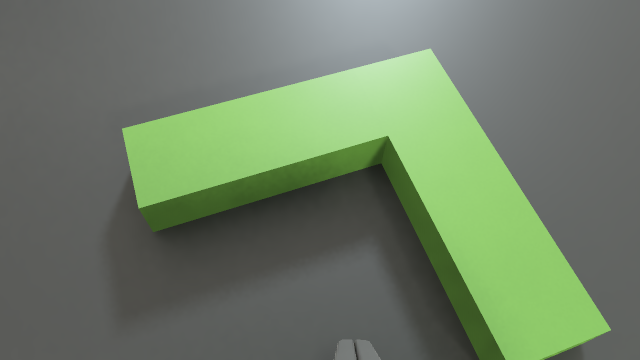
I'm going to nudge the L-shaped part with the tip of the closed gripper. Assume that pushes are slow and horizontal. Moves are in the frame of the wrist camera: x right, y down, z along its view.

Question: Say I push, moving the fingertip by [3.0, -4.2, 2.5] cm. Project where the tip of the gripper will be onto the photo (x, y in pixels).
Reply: [457, 161]

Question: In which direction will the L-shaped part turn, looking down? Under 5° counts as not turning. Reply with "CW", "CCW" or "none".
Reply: CCW

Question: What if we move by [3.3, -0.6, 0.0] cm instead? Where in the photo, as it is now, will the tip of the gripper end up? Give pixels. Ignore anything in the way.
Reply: [505, 317]
